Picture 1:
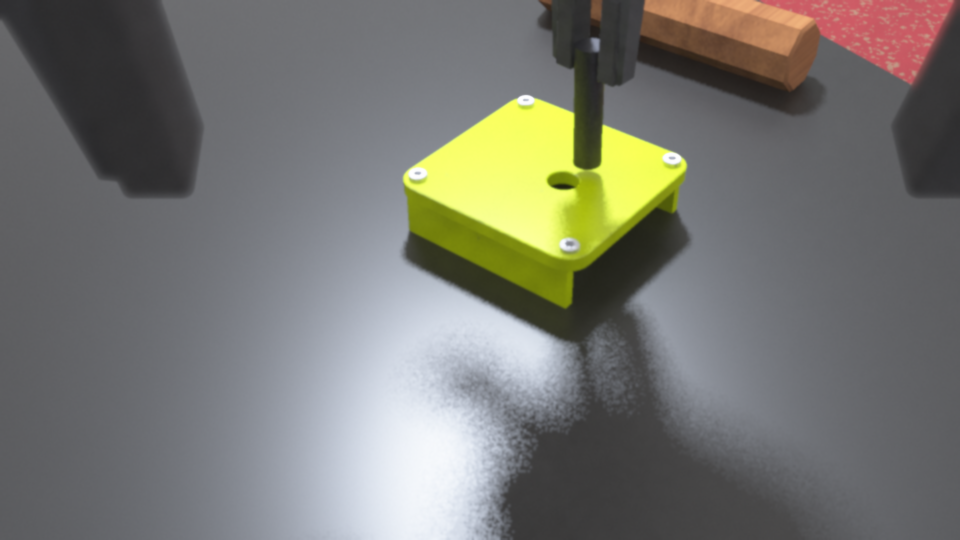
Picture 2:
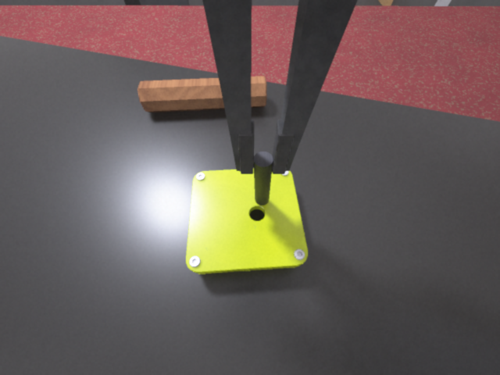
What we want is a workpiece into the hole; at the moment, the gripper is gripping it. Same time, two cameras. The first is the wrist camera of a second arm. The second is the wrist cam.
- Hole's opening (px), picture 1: x=563, y=180
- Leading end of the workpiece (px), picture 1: x=587, y=162
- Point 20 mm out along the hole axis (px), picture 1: x=565, y=124
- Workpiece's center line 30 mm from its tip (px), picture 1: x=589, y=75
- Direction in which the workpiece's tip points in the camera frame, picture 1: [0.04, 0.79, 0.61]
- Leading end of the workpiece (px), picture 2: x=262, y=199
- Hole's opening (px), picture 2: x=257, y=213
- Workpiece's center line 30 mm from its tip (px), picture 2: x=262, y=171
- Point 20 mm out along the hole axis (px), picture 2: x=258, y=198
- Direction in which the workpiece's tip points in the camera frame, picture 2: [0.04, 0.51, 0.86]
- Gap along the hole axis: 4 mm
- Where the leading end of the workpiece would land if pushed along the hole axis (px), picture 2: x=261, y=202
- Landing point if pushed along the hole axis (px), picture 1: x=586, y=173
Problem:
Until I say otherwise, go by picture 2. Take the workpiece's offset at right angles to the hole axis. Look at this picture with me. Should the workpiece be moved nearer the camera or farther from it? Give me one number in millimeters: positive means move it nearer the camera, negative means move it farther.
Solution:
+8 mm
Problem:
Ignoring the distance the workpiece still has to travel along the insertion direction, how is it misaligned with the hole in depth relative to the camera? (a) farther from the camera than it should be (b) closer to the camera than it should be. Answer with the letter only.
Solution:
a
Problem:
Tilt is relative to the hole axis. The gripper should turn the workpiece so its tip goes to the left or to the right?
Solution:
So the tip goes to the left.
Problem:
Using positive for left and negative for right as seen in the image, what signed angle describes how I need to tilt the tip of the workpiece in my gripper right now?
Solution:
2°
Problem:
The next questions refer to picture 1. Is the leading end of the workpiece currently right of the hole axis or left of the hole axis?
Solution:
Right
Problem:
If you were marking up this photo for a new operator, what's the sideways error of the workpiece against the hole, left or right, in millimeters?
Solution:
Right, 7 mm
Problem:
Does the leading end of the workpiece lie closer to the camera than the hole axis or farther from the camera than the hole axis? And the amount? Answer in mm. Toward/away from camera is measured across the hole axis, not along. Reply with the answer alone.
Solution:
Farther, 4 mm
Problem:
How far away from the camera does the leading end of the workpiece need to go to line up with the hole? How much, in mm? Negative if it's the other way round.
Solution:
-4
